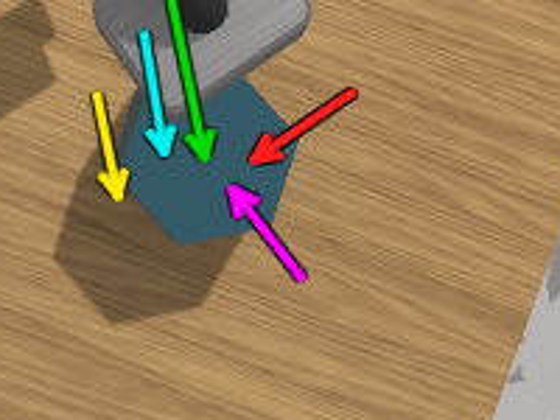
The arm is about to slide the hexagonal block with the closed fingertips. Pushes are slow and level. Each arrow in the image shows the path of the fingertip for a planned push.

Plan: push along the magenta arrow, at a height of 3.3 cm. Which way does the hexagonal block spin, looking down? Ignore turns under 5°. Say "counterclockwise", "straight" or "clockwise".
straight
